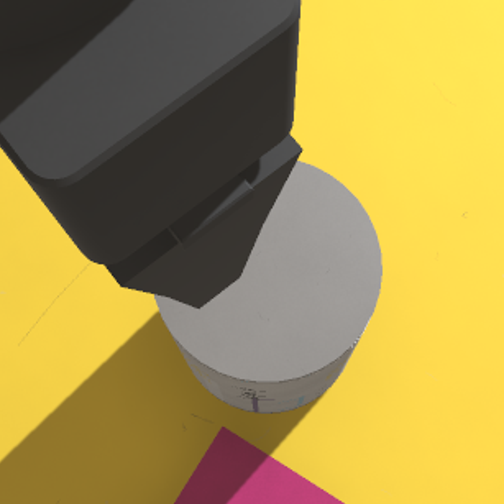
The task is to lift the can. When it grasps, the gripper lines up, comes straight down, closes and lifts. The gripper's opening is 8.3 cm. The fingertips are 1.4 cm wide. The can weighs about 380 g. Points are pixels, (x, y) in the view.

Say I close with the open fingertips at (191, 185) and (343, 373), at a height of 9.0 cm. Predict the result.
It's held firmly, and lifts cleanly.
